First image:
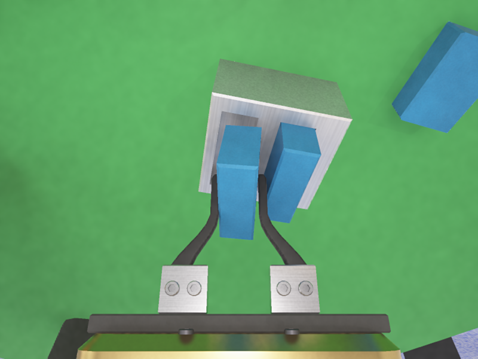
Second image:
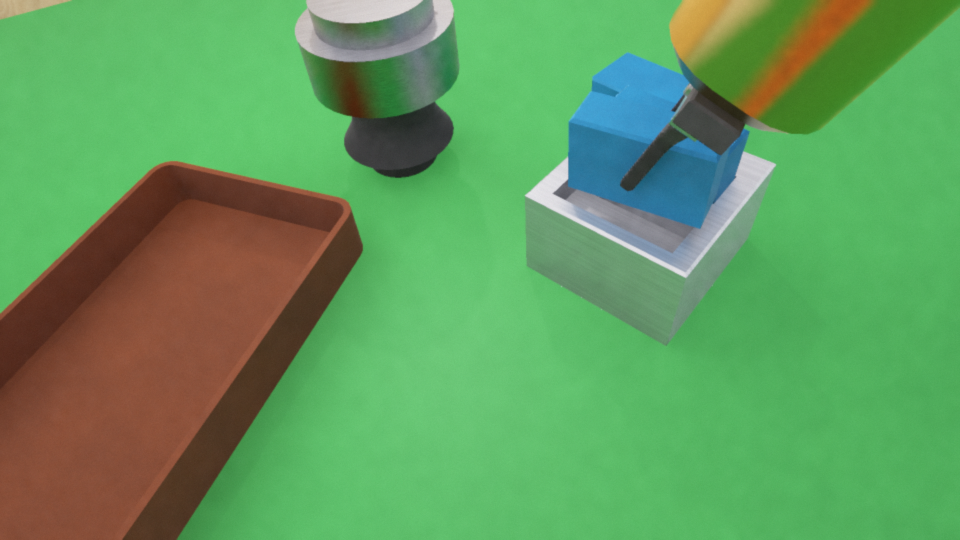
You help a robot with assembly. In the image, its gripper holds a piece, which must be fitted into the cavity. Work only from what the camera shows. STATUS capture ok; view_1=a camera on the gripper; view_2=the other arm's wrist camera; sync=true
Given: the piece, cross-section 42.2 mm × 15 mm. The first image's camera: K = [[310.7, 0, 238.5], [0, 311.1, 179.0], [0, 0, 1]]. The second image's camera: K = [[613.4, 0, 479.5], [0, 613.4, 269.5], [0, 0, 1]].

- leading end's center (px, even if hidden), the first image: [242, 164]
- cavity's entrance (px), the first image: [231, 154]
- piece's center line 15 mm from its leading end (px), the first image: [239, 185]
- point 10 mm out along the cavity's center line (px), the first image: [230, 168]
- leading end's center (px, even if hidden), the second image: [640, 192]
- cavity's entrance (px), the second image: [623, 207]
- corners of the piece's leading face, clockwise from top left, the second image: [589, 161], [711, 198], [697, 228], [571, 187]
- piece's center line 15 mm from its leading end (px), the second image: [645, 156]
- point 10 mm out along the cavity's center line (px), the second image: [626, 183]
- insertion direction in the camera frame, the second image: [0.07, 0.64, 0.76]
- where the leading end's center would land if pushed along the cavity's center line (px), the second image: [638, 199]
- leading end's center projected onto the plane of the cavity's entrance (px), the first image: [243, 160]

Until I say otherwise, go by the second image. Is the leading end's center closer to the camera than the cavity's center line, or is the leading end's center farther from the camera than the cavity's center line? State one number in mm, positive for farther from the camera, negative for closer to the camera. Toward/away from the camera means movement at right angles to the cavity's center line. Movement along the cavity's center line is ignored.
4.3

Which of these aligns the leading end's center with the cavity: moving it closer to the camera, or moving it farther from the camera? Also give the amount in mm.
4.3 mm closer

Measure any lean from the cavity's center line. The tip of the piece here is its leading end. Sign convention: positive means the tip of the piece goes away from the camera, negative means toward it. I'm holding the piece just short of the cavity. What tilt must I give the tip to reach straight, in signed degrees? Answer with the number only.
-3

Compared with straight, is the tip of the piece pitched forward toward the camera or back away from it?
The tip is pitched back away from the camera.

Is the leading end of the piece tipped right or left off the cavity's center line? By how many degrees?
1° right

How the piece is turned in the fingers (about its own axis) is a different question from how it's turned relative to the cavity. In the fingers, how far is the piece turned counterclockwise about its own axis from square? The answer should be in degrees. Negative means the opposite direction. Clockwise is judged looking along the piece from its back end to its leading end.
-1

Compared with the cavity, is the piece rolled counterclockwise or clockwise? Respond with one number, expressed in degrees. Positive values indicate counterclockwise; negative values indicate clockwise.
10

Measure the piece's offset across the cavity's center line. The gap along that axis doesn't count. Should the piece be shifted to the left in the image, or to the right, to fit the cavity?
It should be shifted to the left.

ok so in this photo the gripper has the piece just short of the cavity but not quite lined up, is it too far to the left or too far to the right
too far to the right

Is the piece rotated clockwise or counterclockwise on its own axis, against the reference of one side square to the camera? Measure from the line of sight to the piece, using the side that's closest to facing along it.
clockwise

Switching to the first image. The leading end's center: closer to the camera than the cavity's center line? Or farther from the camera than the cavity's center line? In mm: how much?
2.8 mm farther

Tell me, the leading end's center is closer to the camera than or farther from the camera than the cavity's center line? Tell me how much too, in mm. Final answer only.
2.8 mm farther

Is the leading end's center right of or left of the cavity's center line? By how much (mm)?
5.5 mm right

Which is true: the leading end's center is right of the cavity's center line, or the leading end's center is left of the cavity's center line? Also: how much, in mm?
5.5 mm right
